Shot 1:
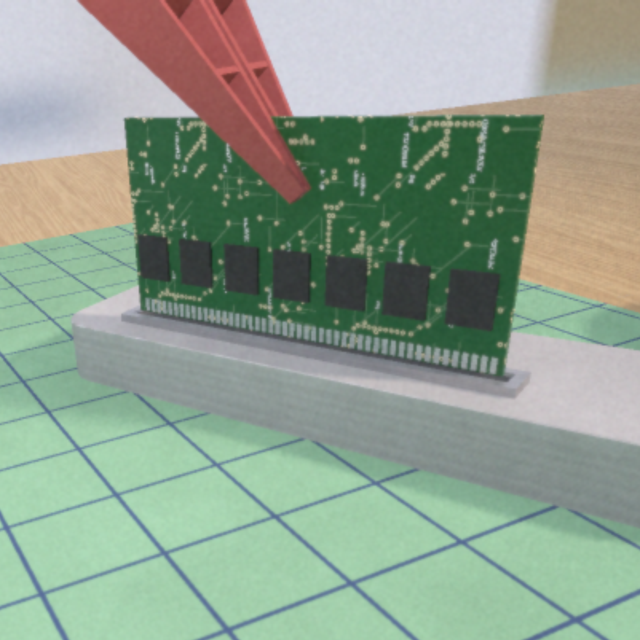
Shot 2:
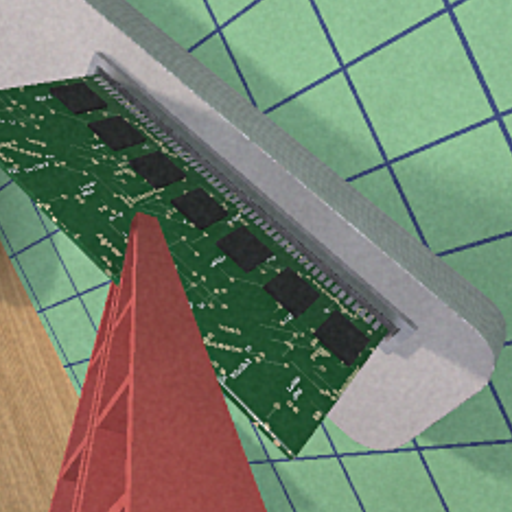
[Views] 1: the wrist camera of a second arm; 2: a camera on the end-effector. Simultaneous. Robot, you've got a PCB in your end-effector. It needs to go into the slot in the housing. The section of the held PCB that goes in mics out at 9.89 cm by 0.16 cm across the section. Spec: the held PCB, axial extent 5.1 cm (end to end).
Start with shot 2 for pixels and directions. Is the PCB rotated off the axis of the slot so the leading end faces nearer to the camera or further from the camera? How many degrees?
0°

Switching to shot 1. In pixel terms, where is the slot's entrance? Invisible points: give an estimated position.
x=295, y=338

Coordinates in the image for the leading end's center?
x=295, y=337

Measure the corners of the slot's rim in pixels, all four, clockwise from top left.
x=137, y=312, x=145, y=308, x=508, y=374, x=502, y=380

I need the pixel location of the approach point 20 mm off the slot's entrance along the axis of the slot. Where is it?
x=296, y=258

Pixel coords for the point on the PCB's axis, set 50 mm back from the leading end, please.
x=298, y=120

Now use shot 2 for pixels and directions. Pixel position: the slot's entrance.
x=230, y=192

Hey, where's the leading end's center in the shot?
x=230, y=193

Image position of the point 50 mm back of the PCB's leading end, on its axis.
x=98, y=259

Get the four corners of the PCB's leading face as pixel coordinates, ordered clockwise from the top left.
x=105, y=79, x=380, y=322, x=376, y=326, x=103, y=84

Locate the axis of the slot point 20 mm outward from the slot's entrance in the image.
x=186, y=215

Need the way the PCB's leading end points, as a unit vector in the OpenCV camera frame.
[0.59, -0.32, 0.74]

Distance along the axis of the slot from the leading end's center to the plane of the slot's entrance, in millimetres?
0.2 mm

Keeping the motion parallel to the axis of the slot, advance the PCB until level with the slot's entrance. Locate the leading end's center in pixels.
x=230, y=193

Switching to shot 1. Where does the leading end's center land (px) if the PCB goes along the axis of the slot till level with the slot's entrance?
x=295, y=338

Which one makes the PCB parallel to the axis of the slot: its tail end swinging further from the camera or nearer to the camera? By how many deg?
0°
